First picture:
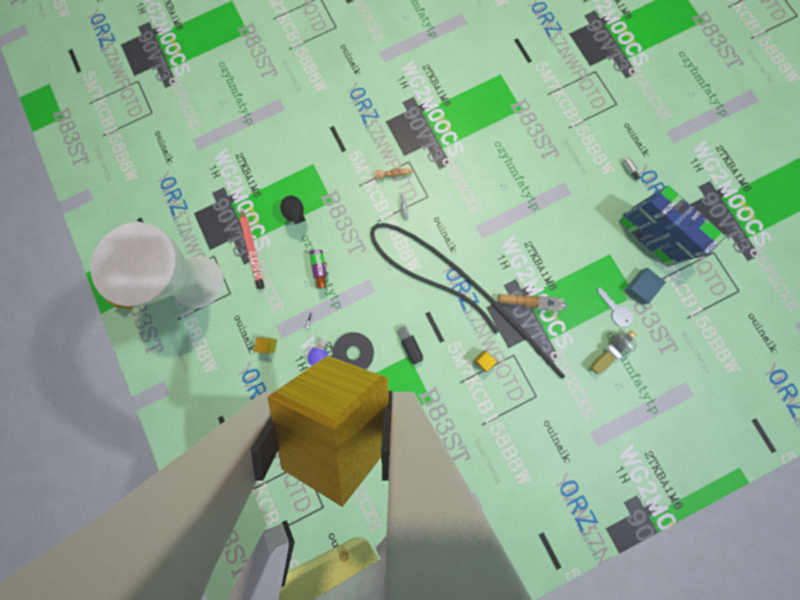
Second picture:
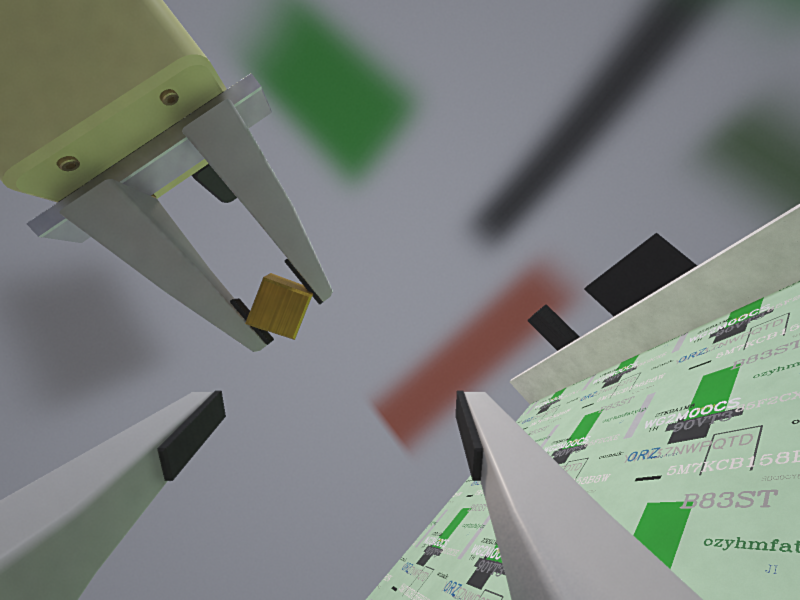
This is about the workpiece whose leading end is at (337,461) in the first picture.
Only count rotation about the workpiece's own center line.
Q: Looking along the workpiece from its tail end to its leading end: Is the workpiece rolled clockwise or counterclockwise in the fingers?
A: Clockwise

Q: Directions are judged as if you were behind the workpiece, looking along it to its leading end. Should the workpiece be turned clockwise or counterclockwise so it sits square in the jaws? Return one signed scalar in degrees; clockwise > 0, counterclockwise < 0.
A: -31

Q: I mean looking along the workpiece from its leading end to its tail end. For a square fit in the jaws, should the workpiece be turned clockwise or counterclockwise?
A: Clockwise
